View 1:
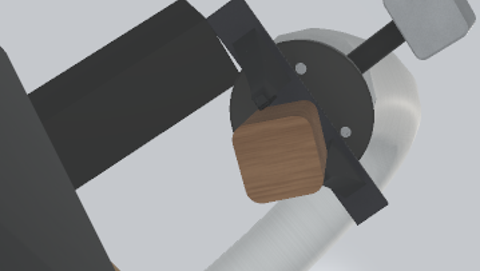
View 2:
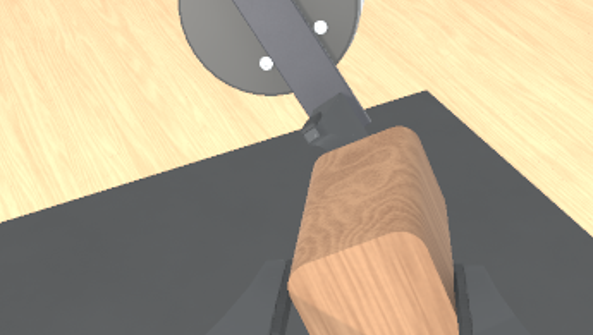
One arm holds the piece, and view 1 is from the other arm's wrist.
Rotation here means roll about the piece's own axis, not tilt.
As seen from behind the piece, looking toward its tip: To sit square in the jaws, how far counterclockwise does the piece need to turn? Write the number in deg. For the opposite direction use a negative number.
-23

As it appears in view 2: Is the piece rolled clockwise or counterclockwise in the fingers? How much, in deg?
Counterclockwise, 23 degrees

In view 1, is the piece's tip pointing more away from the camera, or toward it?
Toward

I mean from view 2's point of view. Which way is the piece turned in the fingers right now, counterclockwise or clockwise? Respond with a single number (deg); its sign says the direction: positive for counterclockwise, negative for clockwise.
23

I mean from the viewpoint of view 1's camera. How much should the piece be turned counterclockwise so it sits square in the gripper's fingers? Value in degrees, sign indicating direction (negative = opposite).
23

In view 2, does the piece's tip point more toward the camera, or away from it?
Away
